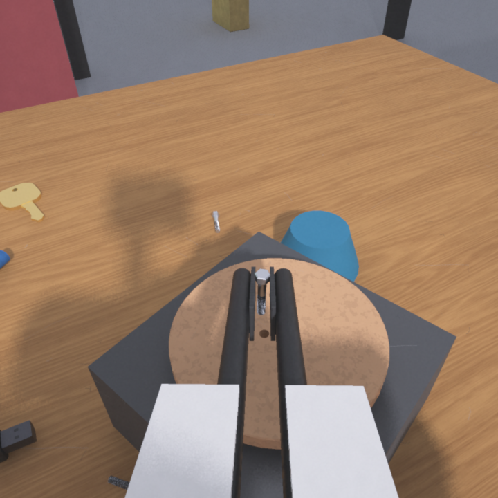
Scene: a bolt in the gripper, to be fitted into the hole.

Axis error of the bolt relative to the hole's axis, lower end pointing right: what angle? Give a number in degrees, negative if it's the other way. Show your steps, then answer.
Lower end at (261, 312)
10 mm back along its center line: (261, 293)
If it were straight, that would be at (261, 293)
The difference has a component of 0.6 px right
At about 2.95 px/mm, that's 0.6 / 2.95 = 0.2 mm
Its upper end leans asin(0.2 / 10) = 1° that way, so its lower end points left
Answer: -1
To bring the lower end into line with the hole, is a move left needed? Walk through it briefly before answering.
Lower end at (261, 312), hole at (264, 333)
Gap along the axis ≈ 13.7 mm
Pushed straight in, it lands at (260, 335)
Its miss has a component of 3.5 px left
Scale that way ≈ 2.68 px/mm
Offset = 3.5 / 2.68 = 1.3 mm
Answer: no
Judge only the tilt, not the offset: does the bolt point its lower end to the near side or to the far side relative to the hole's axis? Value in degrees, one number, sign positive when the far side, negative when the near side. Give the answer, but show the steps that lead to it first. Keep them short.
If it were straight, the bolt would be seen about 40° from end-on
It's seen about 40° from end-on
Its upper end leans 40 - 40 = 0°
Answer: 0
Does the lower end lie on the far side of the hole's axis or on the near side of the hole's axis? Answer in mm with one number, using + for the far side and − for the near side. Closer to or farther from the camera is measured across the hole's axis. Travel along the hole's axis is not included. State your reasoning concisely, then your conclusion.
Lower end at (261, 312), hole at (264, 333)
Gap along the axis ≈ 13.7 mm
Pushed straight in, it lands at (260, 335)
Its miss has a component of 2.3 px to the near side
Scale that way ≈ 2.19 px/mm
Offset = 2.3 / 2.19 = 1.1 mm
Answer: -1.1
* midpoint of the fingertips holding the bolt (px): (262, 281)
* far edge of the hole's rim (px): (264, 329)
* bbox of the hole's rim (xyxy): [259, 329, 269, 337]
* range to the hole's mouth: 17.5 cm
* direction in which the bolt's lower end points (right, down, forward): [-0.02, 0.75, 0.66]
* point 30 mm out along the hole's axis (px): (265, 278)
